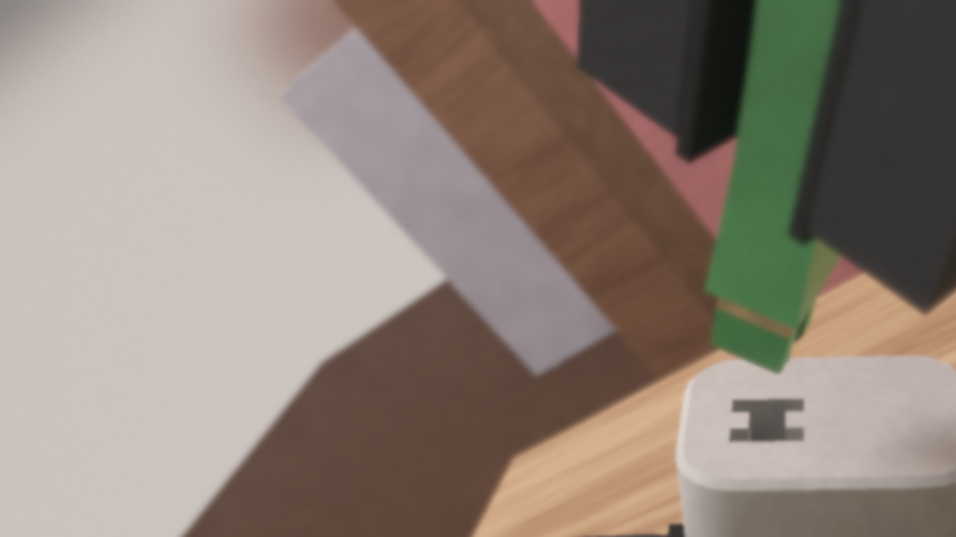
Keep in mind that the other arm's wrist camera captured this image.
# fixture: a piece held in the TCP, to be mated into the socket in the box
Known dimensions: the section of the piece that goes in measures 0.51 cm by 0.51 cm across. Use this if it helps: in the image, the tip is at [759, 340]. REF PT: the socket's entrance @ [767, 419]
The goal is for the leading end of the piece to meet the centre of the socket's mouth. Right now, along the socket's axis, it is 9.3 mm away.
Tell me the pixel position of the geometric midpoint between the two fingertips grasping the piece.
[801, 162]
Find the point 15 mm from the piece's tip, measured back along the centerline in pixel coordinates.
[799, 158]
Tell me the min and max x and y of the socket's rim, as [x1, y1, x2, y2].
[729, 398, 803, 442]
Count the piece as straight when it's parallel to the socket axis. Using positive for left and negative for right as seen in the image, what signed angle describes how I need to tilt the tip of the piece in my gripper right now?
-10.8°
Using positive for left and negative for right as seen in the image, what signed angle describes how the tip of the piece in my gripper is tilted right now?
10.8°
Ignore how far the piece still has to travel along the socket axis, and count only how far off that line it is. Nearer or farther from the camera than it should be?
nearer
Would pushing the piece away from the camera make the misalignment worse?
No
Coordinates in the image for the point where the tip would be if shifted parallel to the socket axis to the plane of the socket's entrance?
[765, 451]
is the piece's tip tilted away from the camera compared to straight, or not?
yes
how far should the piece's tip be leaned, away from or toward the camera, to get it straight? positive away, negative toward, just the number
-15.3°
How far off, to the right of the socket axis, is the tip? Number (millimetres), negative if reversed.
-0.2
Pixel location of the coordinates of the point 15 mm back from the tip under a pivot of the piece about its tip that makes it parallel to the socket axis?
[748, 122]
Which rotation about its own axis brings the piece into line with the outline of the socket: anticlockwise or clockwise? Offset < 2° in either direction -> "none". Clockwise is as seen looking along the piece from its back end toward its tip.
Anticlockwise
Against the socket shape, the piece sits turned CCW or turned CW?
CW
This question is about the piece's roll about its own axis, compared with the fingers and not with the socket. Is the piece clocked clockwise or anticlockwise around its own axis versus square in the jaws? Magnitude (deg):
18.3° anticlockwise
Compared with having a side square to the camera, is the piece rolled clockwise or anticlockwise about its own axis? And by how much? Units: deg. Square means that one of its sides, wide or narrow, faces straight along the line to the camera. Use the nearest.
14.6° clockwise
